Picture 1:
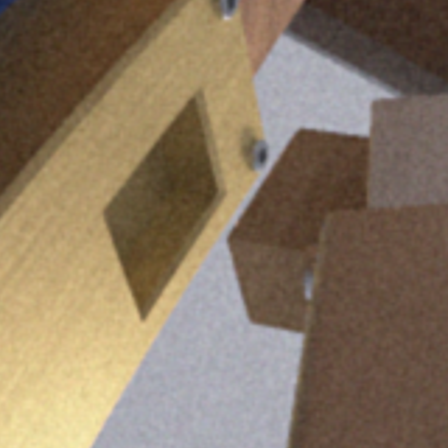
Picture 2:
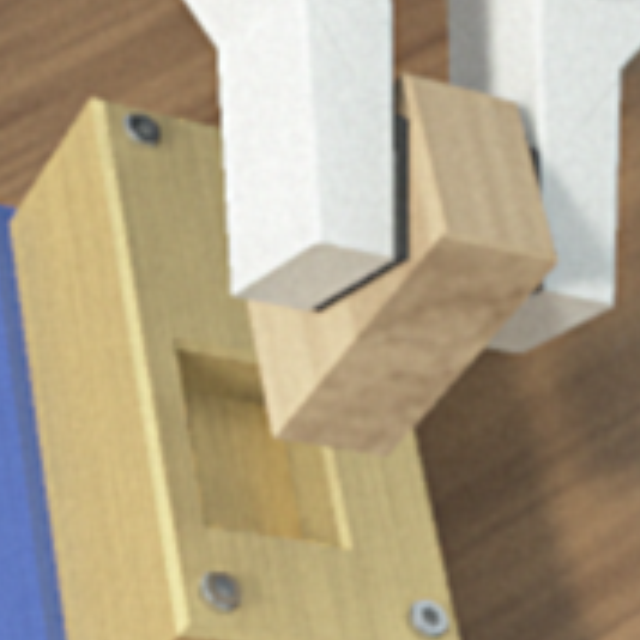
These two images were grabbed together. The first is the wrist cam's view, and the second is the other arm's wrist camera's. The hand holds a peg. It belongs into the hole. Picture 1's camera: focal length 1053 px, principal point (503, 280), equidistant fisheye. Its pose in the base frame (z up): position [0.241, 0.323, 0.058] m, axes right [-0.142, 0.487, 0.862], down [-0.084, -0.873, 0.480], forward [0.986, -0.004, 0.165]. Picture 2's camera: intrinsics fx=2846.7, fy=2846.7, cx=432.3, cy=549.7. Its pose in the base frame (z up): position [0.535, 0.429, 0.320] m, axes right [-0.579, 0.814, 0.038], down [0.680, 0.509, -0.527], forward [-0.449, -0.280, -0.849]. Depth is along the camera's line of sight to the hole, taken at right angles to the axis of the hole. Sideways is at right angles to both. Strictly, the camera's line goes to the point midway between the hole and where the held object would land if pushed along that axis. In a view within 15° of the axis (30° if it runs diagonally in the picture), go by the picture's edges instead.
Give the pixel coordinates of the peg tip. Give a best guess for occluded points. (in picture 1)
(270, 222)
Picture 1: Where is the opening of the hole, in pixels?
(171, 202)
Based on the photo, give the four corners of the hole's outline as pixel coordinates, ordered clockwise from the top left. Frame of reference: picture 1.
(199, 93), (224, 192), (144, 314), (107, 213)
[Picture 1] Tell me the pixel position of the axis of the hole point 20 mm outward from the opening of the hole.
(304, 223)
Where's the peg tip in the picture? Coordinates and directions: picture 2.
(312, 371)
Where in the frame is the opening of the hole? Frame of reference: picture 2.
(261, 442)
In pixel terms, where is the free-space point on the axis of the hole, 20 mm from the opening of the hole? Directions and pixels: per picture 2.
(341, 345)
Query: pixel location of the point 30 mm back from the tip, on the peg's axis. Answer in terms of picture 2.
(441, 213)
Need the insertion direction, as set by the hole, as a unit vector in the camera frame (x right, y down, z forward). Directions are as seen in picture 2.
[-0.50, 0.53, 0.69]
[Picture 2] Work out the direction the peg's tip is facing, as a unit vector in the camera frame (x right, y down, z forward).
[-0.50, 0.53, 0.69]
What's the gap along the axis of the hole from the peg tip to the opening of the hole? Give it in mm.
15 mm
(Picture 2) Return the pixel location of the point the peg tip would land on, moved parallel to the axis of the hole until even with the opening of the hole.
(253, 442)
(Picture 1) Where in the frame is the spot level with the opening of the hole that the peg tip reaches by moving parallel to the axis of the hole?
(173, 207)
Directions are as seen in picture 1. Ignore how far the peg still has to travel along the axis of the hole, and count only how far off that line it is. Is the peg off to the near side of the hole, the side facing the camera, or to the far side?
far
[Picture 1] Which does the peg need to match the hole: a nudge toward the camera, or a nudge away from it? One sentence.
It needs a nudge toward the camera.
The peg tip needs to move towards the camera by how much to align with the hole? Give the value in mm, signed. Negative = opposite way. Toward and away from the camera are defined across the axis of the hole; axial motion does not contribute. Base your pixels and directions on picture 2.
-1
